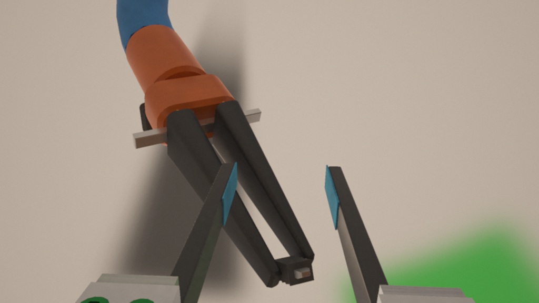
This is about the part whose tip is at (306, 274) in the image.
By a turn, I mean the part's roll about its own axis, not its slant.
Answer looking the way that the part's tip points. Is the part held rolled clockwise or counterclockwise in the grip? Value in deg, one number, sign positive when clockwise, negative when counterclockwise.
-10.0
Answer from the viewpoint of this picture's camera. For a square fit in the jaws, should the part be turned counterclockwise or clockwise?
Counterclockwise
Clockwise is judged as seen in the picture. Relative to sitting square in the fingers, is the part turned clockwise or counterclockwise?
Clockwise
